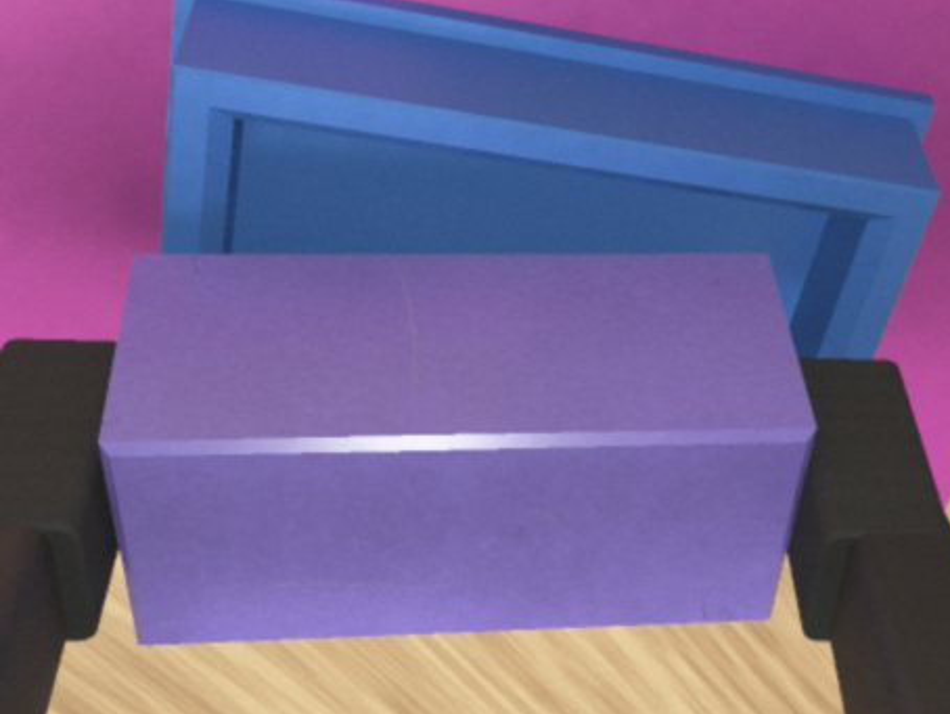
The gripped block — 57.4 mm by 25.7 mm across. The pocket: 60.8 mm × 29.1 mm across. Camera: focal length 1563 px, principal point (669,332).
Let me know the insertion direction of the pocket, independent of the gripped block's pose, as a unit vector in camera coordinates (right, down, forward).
[-0.09, -0.61, 0.79]

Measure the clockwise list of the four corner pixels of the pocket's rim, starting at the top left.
(230,129), (872,231), (788,451), (209,379)

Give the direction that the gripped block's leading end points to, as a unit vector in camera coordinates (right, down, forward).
[-0.13, -0.67, 0.73]

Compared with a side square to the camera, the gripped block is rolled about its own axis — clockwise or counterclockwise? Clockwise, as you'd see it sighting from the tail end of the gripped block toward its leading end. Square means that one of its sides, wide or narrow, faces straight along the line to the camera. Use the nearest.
clockwise

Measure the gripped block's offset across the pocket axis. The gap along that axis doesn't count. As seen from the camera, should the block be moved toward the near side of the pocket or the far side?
near

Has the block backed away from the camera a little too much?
Yes

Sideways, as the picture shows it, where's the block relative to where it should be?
Too far left

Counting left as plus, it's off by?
7.6 mm

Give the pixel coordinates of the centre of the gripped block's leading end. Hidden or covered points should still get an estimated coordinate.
(458,351)

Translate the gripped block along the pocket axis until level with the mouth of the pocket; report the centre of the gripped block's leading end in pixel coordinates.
(459,325)

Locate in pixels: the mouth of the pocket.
(536,306)

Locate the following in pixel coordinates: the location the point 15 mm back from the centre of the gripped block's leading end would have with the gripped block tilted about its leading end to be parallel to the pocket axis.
(455,455)

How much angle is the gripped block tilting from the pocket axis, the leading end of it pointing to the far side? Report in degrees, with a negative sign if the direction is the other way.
-5

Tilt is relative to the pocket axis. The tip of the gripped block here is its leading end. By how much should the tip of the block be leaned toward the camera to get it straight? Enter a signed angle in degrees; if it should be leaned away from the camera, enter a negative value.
-5°

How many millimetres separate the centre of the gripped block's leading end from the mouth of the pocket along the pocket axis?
4.0 mm

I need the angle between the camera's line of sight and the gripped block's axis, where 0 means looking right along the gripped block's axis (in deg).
43

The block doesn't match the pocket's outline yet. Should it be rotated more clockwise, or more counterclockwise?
It should be rotated more clockwise.

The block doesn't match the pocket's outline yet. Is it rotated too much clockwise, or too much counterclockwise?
It's rotated too much counterclockwise.
